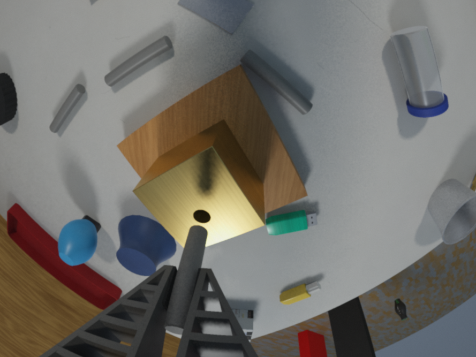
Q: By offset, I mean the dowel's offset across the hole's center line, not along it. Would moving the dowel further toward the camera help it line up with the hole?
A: No
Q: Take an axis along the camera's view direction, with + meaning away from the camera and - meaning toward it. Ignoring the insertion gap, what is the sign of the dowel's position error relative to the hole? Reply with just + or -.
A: -
